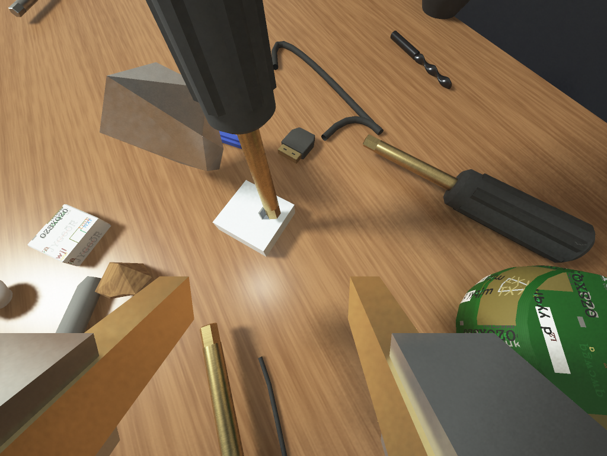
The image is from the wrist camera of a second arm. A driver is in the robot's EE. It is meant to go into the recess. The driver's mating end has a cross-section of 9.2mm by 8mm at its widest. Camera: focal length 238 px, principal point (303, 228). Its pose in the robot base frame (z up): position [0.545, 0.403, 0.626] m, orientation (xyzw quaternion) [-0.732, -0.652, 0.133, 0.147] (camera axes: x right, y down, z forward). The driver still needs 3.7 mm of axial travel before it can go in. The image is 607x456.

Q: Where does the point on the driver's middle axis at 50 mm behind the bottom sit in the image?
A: (254, 151)
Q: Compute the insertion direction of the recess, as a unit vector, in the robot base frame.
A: [0.00, 0.00, -1.00]
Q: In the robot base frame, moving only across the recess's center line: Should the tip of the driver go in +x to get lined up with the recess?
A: no
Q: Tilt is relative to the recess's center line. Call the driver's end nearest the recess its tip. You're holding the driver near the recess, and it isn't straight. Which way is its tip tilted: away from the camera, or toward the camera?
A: toward
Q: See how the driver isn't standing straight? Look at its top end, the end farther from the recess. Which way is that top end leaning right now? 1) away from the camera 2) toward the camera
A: 1
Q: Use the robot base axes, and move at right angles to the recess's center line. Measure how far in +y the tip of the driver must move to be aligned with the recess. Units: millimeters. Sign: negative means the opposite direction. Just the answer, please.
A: -4.7
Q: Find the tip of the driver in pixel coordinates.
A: (273, 214)
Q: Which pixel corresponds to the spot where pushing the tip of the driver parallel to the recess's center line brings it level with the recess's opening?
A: (274, 216)
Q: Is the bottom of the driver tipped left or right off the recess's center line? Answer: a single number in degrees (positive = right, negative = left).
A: 1.1
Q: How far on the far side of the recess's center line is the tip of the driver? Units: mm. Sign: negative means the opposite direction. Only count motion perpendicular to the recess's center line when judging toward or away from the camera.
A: -4.0
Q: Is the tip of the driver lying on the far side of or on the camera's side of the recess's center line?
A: camera's side
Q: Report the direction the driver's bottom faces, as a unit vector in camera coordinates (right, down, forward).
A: [0.07, 0.50, 0.86]
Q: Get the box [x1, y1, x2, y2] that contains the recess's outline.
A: [259, 207, 273, 218]
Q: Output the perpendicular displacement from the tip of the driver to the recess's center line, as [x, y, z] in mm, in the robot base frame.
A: [-3.1, -4.7, 0.0]
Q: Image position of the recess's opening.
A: (266, 213)
